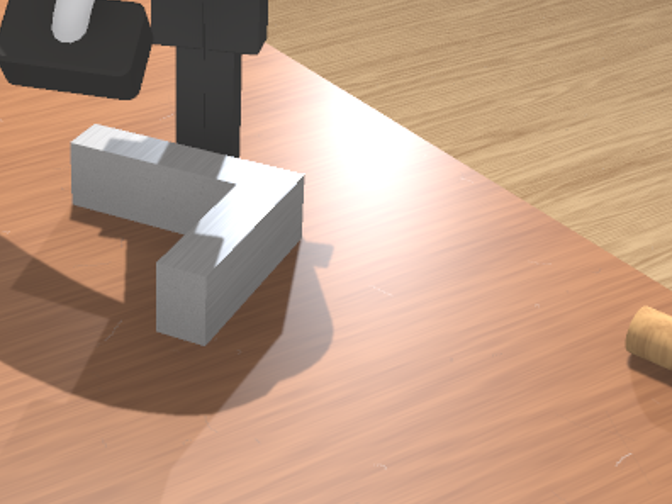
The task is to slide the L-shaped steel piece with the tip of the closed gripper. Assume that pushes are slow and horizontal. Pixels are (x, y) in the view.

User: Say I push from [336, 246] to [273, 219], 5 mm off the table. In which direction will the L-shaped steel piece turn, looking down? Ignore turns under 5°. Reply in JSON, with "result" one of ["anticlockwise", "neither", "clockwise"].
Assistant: {"result": "anticlockwise"}

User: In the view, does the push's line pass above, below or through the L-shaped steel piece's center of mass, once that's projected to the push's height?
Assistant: Above it

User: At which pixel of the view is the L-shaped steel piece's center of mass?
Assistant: [199, 217]

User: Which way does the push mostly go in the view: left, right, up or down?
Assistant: left
